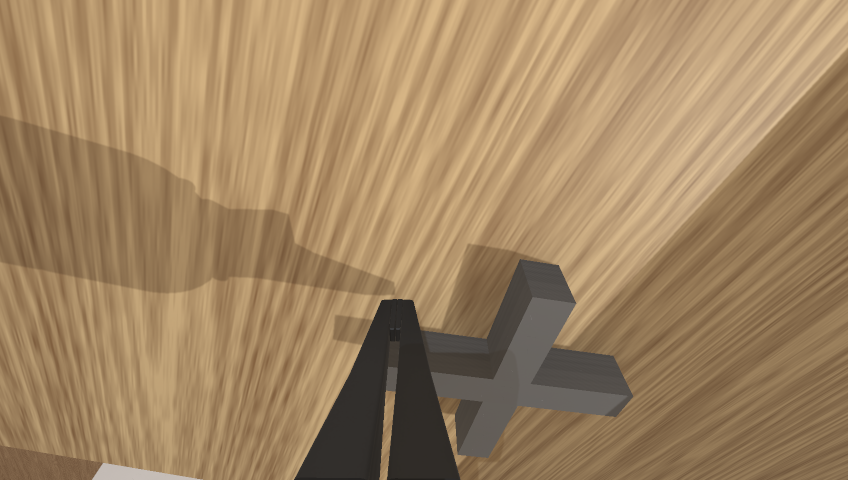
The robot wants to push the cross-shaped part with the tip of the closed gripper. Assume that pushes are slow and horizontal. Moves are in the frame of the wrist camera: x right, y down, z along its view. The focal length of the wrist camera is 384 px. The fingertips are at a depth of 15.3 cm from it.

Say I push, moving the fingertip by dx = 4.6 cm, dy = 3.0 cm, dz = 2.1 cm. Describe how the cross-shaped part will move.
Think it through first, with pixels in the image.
The push goes from [397, 304] to [503, 363].
In the image, it goes mostly right.
The center of mass is at [501, 371]. Projected to the push's height, it's at [500, 364].
The push's line passes through the center of mass.
Pushing right, through the center of mass, slides it with almost no turn.
Answer: It slides along with almost no turn.

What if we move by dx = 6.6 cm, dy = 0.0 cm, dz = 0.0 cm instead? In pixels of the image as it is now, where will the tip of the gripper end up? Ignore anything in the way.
[563, 304]

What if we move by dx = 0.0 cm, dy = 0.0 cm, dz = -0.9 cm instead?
[396, 309]

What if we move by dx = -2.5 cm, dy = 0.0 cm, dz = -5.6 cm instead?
[284, 342]
